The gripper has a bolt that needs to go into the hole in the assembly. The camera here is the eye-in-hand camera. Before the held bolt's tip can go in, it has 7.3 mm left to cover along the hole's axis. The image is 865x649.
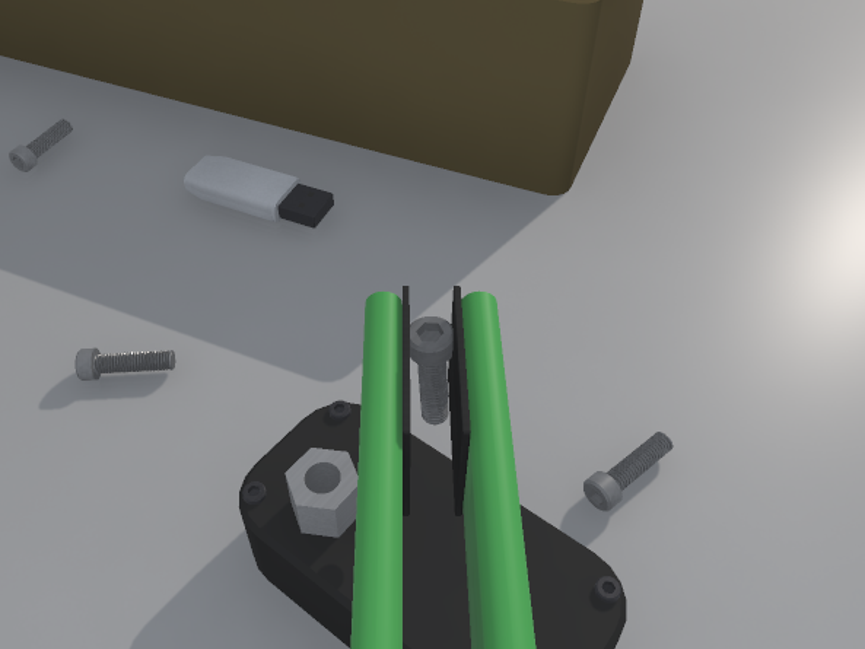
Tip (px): (435, 414)
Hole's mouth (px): (322, 477)
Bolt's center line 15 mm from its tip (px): (431, 361)
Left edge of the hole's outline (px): (304, 478)
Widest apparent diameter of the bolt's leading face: 27 px
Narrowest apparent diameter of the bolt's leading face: 22 px
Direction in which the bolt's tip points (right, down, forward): [0.07, 0.68, 0.73]
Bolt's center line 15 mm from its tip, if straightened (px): (436, 360)
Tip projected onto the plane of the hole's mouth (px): (434, 437)
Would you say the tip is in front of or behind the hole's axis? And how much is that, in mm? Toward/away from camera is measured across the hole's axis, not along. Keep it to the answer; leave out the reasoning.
Behind, 7.1 mm
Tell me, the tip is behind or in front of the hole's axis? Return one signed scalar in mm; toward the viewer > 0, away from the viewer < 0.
-7.1
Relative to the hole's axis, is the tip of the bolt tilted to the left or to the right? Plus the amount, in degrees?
Right, 3.2°
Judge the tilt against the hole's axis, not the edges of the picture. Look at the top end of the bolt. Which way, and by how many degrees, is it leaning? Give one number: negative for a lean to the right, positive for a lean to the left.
+3.2°
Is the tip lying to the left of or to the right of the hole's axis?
Right
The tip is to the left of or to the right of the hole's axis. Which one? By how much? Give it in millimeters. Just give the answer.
Right, 20.7 mm
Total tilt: 3.2°
